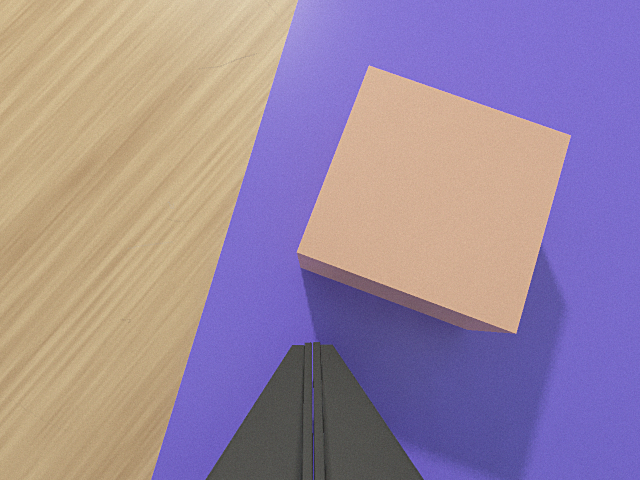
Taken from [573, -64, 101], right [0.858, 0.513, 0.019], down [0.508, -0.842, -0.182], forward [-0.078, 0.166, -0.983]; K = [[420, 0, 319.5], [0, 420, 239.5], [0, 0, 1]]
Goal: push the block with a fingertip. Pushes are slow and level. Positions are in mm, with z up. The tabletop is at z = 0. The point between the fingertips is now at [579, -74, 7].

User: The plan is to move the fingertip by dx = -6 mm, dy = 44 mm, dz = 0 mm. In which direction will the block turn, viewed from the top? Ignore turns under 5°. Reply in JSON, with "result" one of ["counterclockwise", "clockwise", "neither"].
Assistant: {"result": "clockwise"}
